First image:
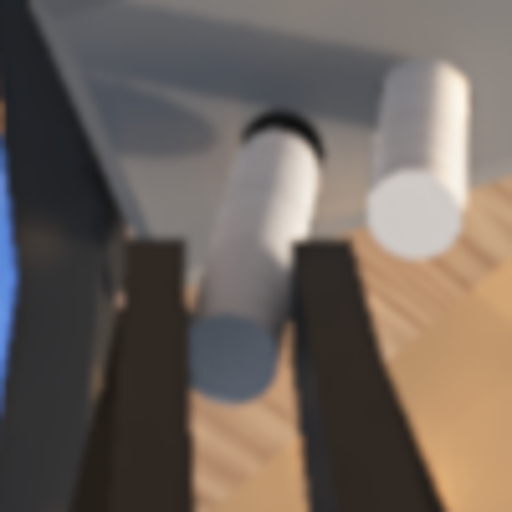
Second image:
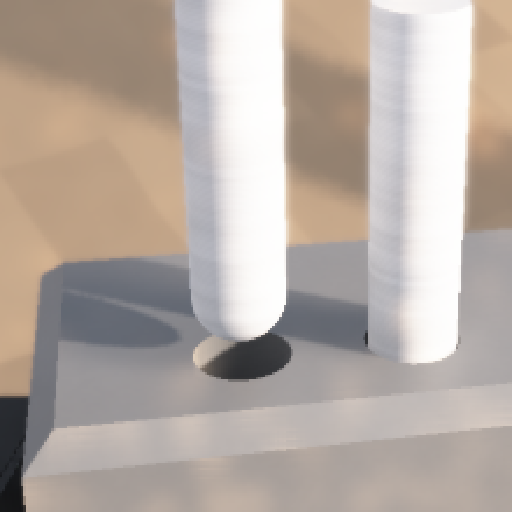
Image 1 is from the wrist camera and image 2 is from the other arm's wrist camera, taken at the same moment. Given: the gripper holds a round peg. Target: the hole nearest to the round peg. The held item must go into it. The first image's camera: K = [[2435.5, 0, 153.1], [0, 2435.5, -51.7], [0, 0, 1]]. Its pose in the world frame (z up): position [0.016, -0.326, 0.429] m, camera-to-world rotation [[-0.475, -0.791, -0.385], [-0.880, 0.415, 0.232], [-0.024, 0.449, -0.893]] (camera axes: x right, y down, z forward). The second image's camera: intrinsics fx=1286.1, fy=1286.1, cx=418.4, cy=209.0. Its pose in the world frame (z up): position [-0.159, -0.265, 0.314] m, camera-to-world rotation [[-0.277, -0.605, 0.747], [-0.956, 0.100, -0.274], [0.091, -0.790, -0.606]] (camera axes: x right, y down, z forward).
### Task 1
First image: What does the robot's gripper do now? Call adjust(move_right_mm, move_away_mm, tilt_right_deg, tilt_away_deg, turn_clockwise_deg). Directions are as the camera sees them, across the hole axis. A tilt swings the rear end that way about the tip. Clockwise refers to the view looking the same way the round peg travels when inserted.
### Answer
adjust(0.1, -0.1, 0, 0, 0)

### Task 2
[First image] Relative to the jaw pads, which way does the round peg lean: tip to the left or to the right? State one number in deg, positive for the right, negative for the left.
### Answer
7.5
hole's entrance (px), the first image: (281, 150)
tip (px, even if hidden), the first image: (278, 158)
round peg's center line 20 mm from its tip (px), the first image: (257, 243)
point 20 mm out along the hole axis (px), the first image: (261, 233)
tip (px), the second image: (240, 334)
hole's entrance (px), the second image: (242, 353)
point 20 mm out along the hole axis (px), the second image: (233, 113)
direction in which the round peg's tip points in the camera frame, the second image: [-0.03, 0.91, 0.42]
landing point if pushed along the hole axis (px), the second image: (240, 354)
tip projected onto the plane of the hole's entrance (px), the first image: (279, 151)

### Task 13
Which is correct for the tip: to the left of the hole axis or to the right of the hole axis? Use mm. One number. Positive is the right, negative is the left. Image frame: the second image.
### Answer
-0.2

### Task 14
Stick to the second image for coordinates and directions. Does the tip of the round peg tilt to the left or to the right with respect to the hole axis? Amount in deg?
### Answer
0.0°
